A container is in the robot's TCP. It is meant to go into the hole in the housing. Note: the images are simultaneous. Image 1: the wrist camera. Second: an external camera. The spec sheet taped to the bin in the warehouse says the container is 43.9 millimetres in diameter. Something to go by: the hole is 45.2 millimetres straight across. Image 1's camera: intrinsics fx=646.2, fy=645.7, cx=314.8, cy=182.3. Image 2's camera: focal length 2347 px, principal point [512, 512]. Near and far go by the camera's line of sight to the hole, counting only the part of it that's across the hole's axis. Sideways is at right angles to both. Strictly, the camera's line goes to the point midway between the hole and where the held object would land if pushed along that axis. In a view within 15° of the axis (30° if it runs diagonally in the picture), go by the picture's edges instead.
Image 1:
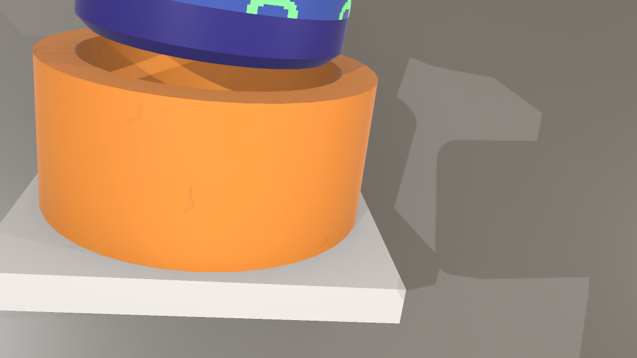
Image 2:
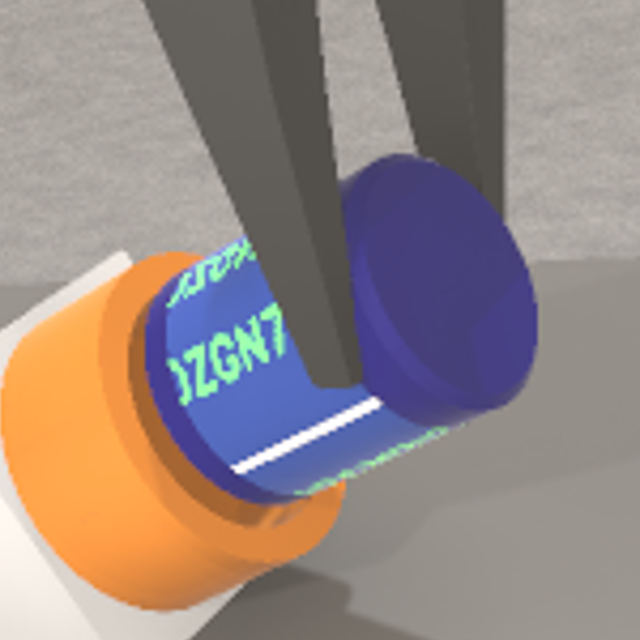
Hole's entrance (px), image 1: [213, 57]
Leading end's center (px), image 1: [212, 39]
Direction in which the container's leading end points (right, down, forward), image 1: [-0.17, 0.92, 0.35]
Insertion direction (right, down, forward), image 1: [-0.12, 0.92, 0.37]
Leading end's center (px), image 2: [236, 388]
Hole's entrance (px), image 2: [228, 405]
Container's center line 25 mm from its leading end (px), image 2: [336, 336]
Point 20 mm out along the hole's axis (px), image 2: [309, 360]
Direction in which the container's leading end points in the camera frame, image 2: [-0.73, 0.31, 0.60]
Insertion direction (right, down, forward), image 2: [-0.75, 0.35, 0.56]
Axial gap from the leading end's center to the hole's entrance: 3.3 mm
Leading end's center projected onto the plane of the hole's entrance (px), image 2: [223, 395]
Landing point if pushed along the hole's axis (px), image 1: [211, 59]

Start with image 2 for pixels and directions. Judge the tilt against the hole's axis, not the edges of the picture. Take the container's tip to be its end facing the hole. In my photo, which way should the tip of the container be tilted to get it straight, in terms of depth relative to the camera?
Toward the camera

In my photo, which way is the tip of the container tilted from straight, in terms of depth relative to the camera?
Away from the camera

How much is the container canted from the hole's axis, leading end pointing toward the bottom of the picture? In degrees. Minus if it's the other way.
-1.2

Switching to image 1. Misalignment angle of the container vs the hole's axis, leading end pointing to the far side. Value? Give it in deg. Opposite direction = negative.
-0.8

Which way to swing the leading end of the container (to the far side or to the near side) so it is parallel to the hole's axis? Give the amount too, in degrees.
0.8° to the far side
